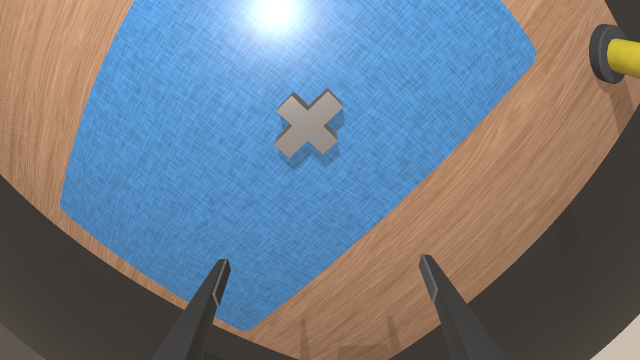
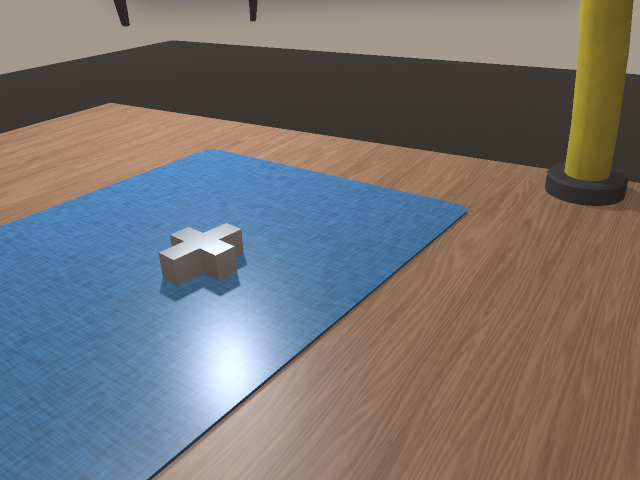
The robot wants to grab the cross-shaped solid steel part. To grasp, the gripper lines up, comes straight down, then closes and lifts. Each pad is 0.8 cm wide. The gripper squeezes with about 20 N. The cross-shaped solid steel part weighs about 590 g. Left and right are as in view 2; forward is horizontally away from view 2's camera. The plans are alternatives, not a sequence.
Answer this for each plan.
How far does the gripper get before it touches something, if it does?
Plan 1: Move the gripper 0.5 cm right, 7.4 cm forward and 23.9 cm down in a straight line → About 23.4 cm
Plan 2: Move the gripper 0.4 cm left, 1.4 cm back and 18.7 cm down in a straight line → All the way
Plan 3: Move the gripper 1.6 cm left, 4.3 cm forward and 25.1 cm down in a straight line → About 22.7 cm
